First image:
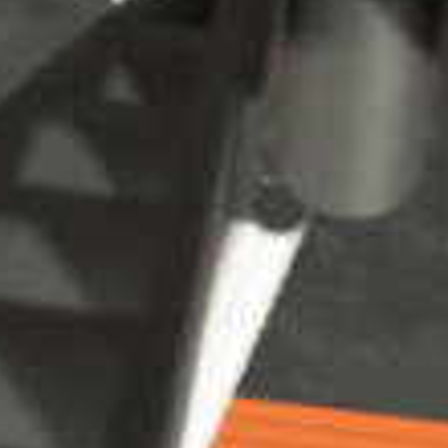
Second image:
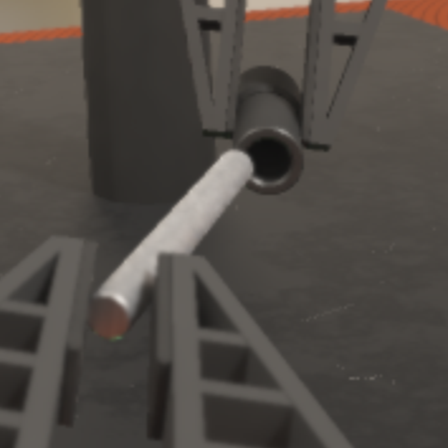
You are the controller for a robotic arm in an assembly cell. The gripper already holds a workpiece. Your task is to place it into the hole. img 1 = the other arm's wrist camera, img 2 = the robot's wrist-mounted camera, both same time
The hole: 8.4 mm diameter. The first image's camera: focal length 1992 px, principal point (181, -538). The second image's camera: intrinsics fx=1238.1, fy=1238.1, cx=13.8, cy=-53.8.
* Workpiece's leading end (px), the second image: (236, 166)
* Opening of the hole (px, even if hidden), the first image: (347, 157)
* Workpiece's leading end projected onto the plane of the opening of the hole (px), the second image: (236, 155)
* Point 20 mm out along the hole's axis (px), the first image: (331, 299)
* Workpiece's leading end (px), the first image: (275, 207)
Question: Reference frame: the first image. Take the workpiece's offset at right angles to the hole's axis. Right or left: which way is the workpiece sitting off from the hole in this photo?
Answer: left
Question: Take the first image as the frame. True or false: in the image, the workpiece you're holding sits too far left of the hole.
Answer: True
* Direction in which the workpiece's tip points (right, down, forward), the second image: [0.38, -0.09, 0.92]
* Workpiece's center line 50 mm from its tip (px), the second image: (162, 253)
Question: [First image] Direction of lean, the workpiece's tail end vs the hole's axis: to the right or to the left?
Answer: Left
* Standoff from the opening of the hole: 7.5 mm
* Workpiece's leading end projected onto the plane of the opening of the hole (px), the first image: (280, 152)
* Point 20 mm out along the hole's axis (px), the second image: (269, 195)
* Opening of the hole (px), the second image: (268, 161)
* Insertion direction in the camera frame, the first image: [0.03, -0.85, -0.53]
